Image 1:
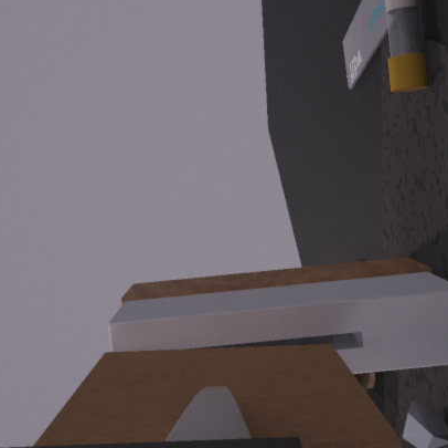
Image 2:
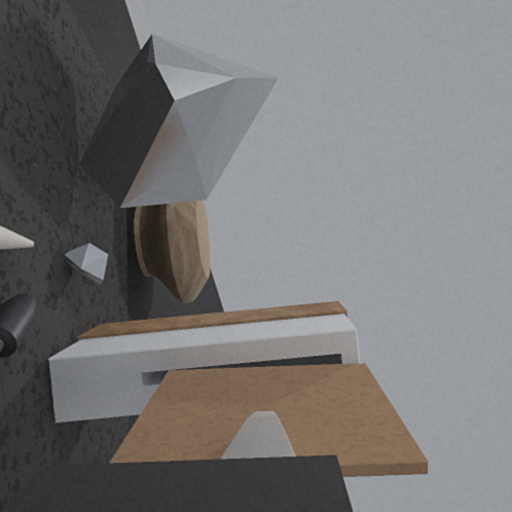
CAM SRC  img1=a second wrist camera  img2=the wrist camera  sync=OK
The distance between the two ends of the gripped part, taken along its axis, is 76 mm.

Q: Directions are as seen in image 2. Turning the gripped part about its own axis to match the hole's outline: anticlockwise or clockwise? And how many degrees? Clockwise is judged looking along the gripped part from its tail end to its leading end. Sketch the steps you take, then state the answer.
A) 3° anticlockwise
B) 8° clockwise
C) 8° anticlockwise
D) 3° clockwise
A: Across its leading end, its midline runs from (169, 374) to (364, 366)
Matched to the hole, that would run from (170, 379) to (364, 360)
So it's rolled about 3° clockwise
=> A
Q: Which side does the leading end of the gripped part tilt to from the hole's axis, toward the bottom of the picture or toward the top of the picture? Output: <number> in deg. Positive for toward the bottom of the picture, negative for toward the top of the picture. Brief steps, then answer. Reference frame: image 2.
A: Leading end at (267, 370)
30 mm back along its center line: (266, 399)
If it were straight, that would be at (266, 396)
The difference has a component of 3.1 px toward the bottom of the picture
At about 3.34 px/mm, that's 3.1 / 3.34 = 0.9 mm
Its tail end leans asin(0.9 / 30) = 2° that way, so its leading end points toward the top of the picture
=> -2
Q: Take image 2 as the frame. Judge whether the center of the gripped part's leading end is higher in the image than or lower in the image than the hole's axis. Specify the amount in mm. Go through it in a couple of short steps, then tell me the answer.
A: Leading end at (267, 370), hole at (242, 369)
Gap along the axis ≈ 1.4 mm
Pushed straight in, it lands at (267, 369)
Its miss has a component of 0.3 px toward the top of the picture
Scale that way ≈ 2.79 px/mm
Offset = 0.3 / 2.79 = 0.1 mm
=> Higher, 0.1 mm
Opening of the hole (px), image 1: (247, 350)
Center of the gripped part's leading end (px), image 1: (218, 352)
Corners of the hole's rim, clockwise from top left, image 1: (131, 354), (361, 331), (363, 347), (133, 369)
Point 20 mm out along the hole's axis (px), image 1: (250, 370)
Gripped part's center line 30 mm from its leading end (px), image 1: (217, 381)
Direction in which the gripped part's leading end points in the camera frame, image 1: [0.00, 0.02, 1.00]
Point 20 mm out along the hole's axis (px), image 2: (238, 385)
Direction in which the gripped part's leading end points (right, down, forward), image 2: [0.00, -0.04, 1.00]
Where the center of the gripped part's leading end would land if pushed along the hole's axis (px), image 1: (218, 351)
